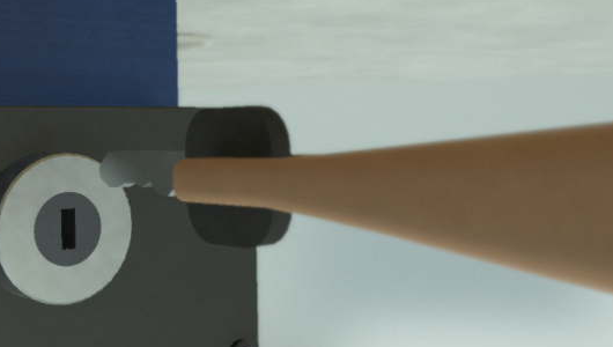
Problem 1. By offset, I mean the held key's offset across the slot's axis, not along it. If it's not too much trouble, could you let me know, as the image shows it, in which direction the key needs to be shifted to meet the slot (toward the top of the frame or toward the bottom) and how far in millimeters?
Toward the bottom of the frame, 9.8 mm
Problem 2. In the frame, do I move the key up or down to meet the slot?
down
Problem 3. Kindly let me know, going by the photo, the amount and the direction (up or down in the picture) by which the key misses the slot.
Up, 9.8 mm
